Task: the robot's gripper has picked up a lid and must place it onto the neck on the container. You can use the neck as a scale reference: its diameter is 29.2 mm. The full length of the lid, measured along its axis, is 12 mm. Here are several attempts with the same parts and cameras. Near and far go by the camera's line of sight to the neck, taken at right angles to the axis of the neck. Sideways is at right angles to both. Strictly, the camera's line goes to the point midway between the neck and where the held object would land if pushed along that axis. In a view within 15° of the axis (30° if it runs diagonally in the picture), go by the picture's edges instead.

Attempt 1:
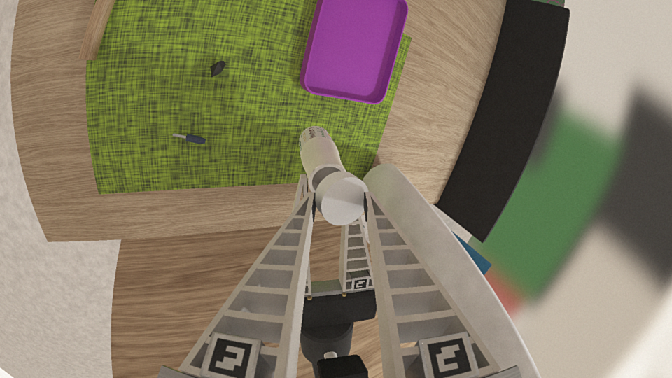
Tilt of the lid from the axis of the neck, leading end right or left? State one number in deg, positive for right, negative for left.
-15
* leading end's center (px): [338, 194]
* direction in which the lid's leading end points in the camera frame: [-0.41, -0.38, 0.83]

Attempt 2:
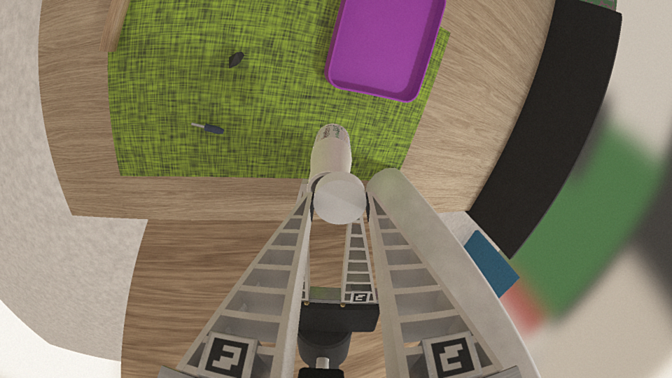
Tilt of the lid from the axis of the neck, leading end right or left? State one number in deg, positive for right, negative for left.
0
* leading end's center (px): [339, 193]
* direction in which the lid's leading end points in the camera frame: [0.01, -0.51, 0.86]

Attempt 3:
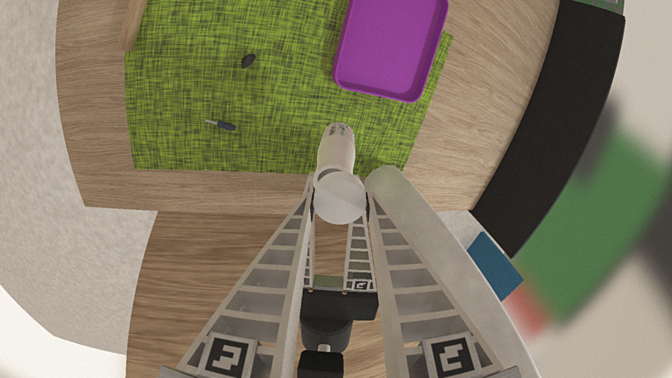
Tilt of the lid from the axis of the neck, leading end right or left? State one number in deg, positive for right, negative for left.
-2
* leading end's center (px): [339, 193]
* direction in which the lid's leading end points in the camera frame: [0.01, -0.51, 0.86]

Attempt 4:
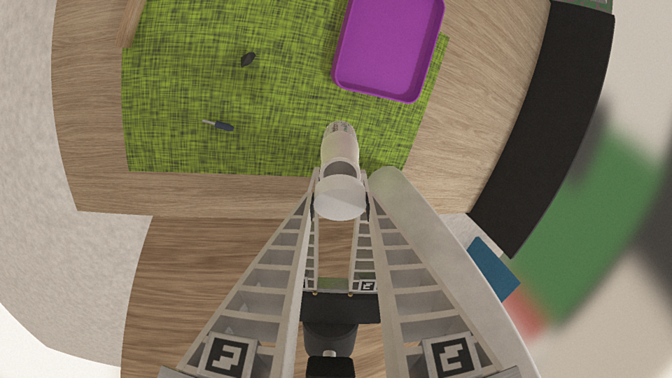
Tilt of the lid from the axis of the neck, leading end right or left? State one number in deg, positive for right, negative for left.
1
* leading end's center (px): [340, 191]
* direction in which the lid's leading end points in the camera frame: [0.02, -0.76, 0.65]

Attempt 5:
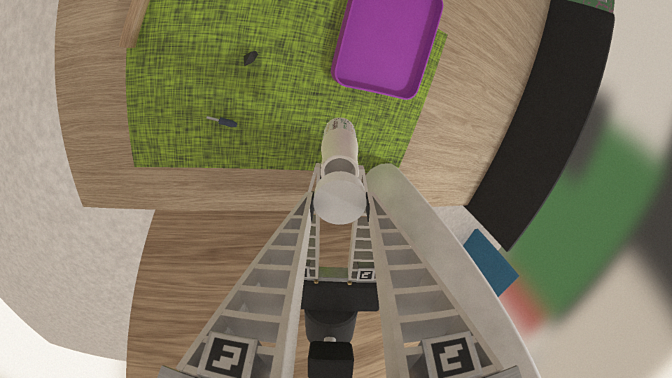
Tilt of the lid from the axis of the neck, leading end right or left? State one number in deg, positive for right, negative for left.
0
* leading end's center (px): [339, 193]
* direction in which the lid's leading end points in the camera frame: [0.01, -0.51, 0.86]

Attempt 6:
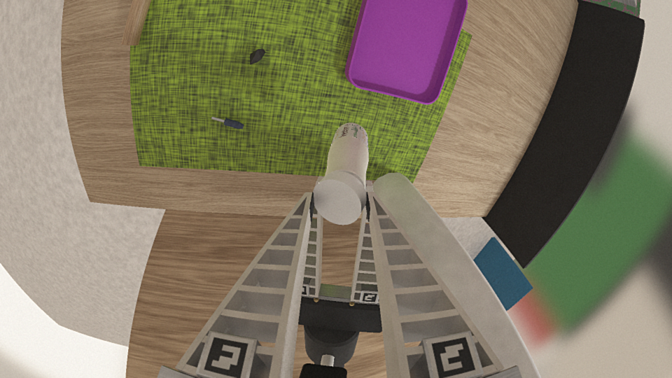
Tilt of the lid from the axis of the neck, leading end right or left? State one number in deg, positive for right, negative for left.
17
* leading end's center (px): [343, 193]
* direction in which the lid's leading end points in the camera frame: [0.39, -0.48, 0.78]

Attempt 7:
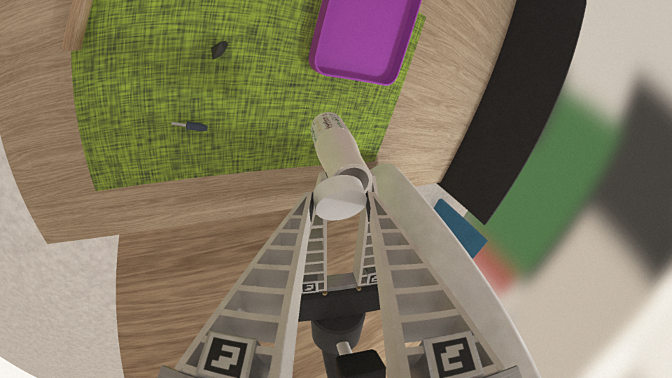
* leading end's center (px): [337, 191]
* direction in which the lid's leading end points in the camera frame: [-0.21, -0.78, 0.59]

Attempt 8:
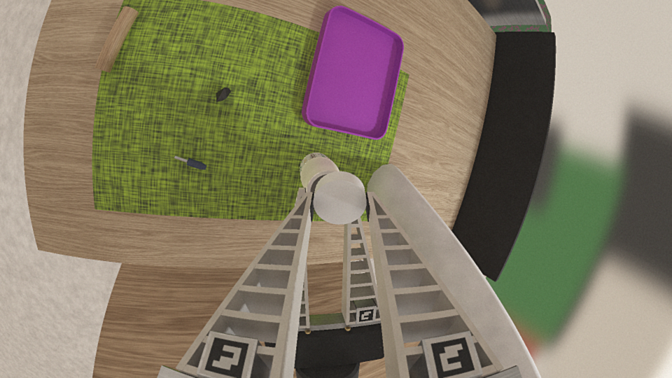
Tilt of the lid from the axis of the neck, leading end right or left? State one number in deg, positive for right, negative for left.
17
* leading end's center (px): [339, 193]
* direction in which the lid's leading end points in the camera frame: [0.01, -0.51, 0.86]
